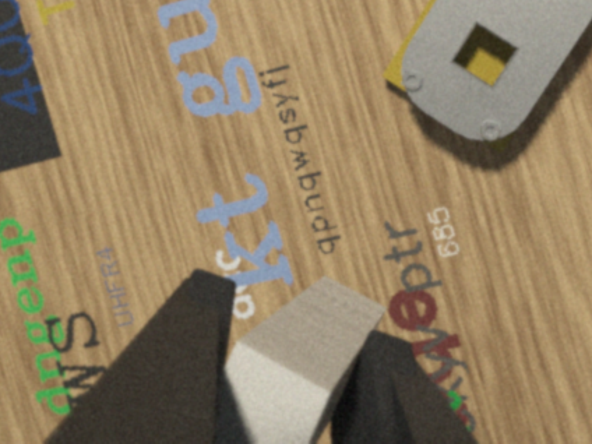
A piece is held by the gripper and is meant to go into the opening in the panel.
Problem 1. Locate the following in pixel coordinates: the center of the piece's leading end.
(341, 324)
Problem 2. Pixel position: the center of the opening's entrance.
(484, 56)
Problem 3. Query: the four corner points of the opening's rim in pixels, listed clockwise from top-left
(476, 23), (517, 49), (491, 88), (451, 62)
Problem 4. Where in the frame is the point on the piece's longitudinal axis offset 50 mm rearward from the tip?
(273, 402)
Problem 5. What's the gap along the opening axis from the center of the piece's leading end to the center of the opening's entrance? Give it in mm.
Unclear when looking along the axis: roughly 81 to 106 mm. A side view would help.
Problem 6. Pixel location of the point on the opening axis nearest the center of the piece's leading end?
(463, 151)
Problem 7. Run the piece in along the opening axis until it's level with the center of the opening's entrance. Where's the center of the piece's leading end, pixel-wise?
(404, 170)
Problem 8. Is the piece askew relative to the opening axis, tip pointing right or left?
Left
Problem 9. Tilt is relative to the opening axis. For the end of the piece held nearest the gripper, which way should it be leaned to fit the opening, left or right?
left
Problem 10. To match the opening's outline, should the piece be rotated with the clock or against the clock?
with
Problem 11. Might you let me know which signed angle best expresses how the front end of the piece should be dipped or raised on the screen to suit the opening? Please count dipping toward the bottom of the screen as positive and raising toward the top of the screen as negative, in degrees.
-16°
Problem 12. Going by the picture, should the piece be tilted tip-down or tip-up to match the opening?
tip-up
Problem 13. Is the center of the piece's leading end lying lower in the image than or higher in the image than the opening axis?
Lower
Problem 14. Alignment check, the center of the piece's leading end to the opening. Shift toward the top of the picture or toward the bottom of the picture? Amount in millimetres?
Up, 30.2 mm
